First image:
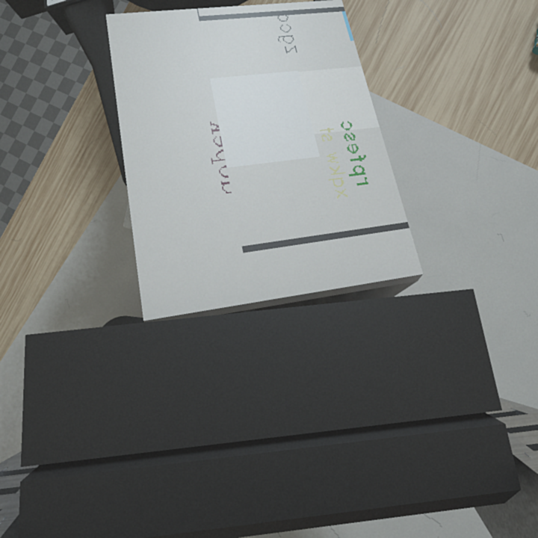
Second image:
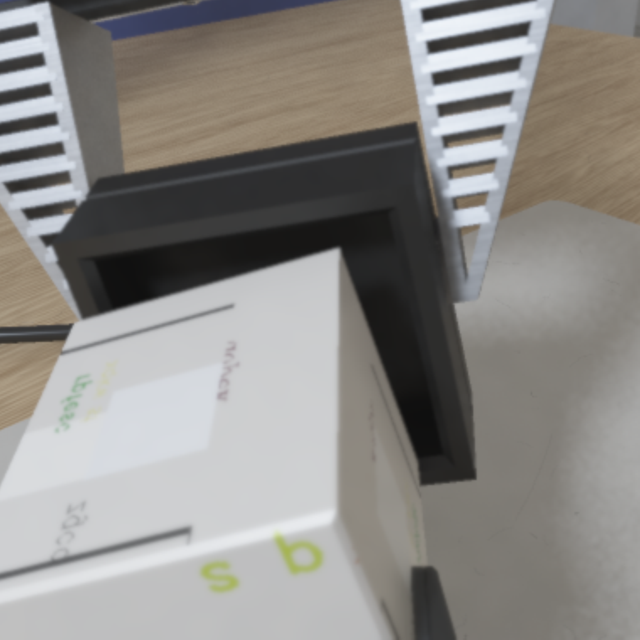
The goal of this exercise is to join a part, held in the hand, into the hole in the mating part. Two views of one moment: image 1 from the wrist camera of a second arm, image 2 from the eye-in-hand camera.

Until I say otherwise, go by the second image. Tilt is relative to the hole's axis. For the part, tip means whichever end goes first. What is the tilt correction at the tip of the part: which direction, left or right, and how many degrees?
Right, 4.3°

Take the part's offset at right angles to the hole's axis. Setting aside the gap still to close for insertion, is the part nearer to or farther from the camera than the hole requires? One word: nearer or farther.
farther

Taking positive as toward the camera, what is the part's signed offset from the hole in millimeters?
-5 mm

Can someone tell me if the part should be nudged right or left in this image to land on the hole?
It should be nudged right.

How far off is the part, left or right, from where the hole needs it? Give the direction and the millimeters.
3 mm left

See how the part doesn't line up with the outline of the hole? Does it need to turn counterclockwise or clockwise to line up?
clockwise

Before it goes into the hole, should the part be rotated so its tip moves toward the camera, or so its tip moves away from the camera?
It should be rotated so its tip moves toward the camera.

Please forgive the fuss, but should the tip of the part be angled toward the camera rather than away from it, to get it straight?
Yes

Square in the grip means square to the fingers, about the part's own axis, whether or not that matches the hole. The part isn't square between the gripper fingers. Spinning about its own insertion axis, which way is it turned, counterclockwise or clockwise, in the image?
counterclockwise

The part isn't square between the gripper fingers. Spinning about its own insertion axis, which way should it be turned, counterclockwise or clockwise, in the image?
clockwise

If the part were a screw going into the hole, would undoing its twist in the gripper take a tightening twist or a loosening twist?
It would take a tightening twist of 15.6 degrees.
